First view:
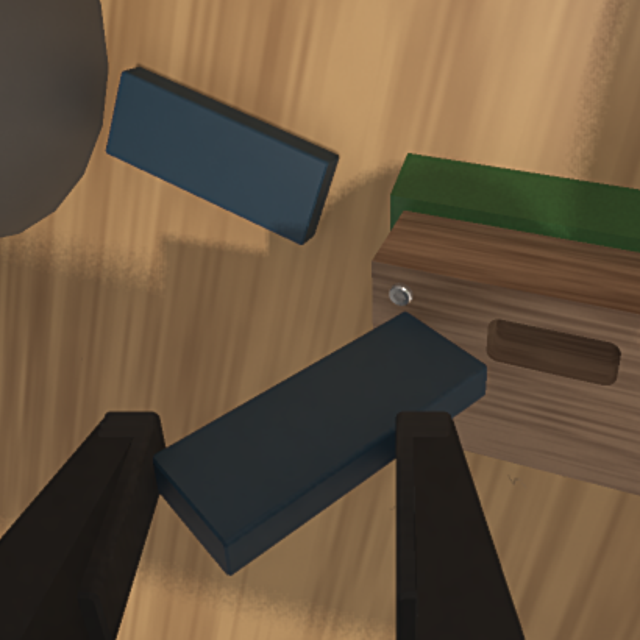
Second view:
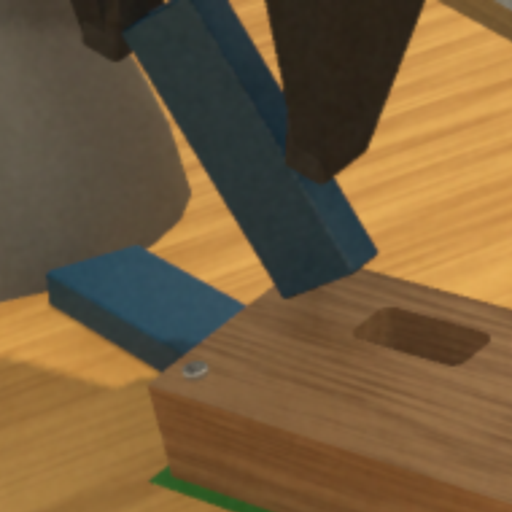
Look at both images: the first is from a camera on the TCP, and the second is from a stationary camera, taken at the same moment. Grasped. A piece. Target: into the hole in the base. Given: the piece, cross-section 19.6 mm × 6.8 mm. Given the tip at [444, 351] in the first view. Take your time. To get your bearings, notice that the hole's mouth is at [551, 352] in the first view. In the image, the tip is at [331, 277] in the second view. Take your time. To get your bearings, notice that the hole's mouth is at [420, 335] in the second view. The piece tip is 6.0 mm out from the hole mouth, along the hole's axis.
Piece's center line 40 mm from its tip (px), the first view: [243, 479]
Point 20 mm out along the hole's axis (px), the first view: [528, 437]
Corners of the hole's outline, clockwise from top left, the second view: [346, 335], [385, 304], [497, 335], [457, 368]
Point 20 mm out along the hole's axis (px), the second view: [397, 223]
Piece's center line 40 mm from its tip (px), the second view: [196, 54]
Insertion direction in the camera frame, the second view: [0.26, 0.75, 0.61]
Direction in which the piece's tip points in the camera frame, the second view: [0.54, 0.82, 0.21]
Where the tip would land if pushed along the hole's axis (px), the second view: [338, 310]
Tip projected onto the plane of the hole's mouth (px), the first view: [454, 329]
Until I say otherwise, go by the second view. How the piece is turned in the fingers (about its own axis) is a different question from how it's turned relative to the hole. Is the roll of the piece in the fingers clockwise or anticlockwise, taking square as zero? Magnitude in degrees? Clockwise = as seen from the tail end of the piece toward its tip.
Clockwise, 1°
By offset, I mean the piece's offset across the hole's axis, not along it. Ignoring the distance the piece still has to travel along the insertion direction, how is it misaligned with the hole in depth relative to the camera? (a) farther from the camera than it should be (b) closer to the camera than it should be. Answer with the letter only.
a
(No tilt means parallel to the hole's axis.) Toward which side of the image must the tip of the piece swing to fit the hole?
Left
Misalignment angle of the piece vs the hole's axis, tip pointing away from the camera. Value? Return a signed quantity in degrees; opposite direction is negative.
-22
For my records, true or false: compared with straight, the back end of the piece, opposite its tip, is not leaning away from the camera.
False
